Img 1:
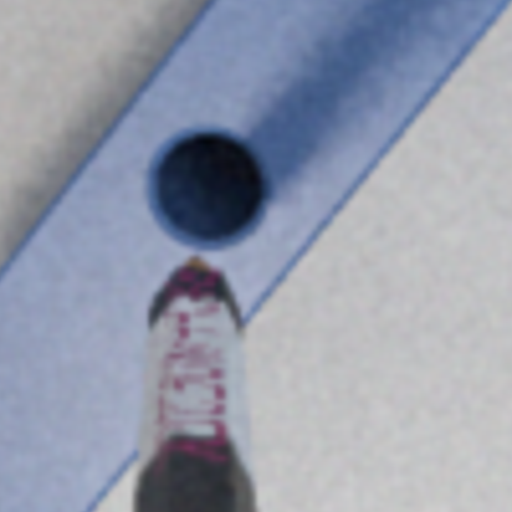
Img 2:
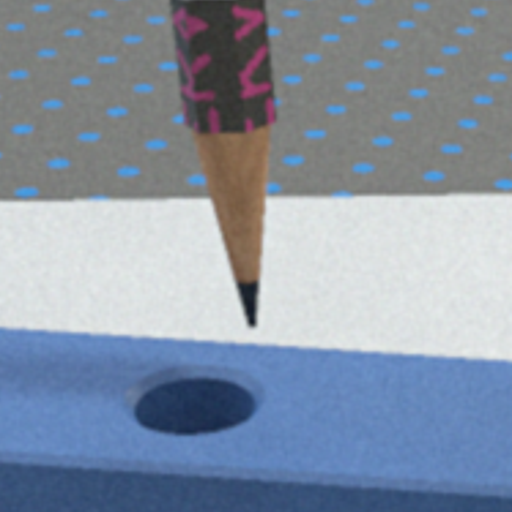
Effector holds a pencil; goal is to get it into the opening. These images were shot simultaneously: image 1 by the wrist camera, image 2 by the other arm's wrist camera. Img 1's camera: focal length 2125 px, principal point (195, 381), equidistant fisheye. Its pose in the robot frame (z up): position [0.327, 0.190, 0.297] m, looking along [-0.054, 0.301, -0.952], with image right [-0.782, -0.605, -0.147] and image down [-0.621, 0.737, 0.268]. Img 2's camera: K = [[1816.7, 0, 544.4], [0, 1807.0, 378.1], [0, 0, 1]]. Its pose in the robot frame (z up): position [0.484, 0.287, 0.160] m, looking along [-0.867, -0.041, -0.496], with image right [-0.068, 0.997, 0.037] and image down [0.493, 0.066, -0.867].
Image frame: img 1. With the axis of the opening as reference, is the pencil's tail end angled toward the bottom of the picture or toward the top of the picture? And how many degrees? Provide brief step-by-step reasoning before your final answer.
Leading end at (195, 258)
50 mm back along its center line: (195, 387)
If it were straight, that would be at (111, 380)
The difference has a component of 5.1 px toward the bottom of the picture
At about 11.09 px/mm, that's 5.1 / 11.09 = 0.5 mm
Its tail end leans asin(0.5 / 50) = 1° that way, so its leading end points toward the top of the picture
So: down, 1 deg
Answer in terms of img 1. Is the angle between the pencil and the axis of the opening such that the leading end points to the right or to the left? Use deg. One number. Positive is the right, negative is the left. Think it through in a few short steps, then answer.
Leading end at (195, 258)
50 mm back along its center line: (195, 387)
If it were straight, that would be at (111, 380)
The difference has a component of 83.7 px to the right
At about 11.37 px/mm, that's 83.7 / 11.37 = 7.4 mm
Its tail end leans asin(7.4 / 50) = 9° that way, so its leading end points to the left
So: -9
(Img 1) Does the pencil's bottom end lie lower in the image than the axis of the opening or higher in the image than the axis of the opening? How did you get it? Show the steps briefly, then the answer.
Leading end at (195, 258), opening at (207, 188)
Gap along the axis ≈ 6.7 mm
Pushed straight in, it lands at (204, 245)
Its miss has a component of 57.6 px toward the bottom of the picture
Scale that way ≈ 8.74 px/mm
Offset = 57.6 / 8.74 = 6.6 mm
So: lower
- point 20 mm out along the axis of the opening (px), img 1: (180, 223)
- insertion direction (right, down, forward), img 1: [0.15, -0.27, 0.95]
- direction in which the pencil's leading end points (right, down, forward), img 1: [0.00, -0.28, 0.96]
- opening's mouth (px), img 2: (194, 398)
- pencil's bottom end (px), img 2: (252, 327)
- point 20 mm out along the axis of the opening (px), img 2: (182, 220)
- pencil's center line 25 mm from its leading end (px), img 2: (226, 86)
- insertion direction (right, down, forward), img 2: [-0.04, 0.87, 0.50]
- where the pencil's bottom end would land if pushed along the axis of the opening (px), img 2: (255, 384)
